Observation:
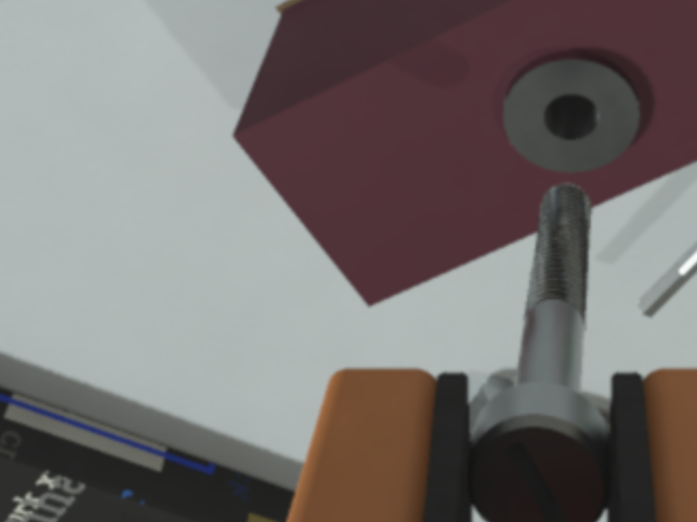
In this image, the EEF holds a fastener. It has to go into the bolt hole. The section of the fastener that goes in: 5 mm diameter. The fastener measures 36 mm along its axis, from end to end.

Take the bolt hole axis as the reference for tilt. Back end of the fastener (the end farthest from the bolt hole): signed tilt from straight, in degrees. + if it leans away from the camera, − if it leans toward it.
-13.3°

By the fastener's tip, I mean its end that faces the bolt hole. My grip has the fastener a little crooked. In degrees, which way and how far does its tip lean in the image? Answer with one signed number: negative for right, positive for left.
-3.8°

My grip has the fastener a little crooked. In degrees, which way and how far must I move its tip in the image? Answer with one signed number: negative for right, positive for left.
3.8°

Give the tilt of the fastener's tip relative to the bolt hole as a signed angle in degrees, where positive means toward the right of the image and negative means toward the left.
+3.8°

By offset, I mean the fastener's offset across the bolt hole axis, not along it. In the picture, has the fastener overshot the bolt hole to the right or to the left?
It has overshot to the left.

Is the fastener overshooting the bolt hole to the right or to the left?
left

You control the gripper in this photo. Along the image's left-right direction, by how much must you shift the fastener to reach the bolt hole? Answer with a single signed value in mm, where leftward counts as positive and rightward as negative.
-0.8 mm
